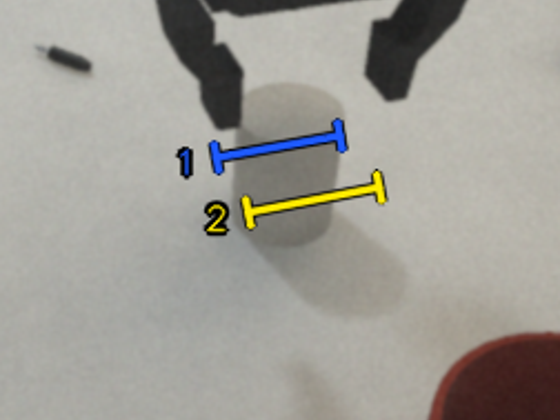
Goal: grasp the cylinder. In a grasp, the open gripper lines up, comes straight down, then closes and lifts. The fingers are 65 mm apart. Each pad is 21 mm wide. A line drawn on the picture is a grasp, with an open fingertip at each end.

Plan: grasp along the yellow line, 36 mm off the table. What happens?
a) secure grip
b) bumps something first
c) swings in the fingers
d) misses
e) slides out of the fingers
e
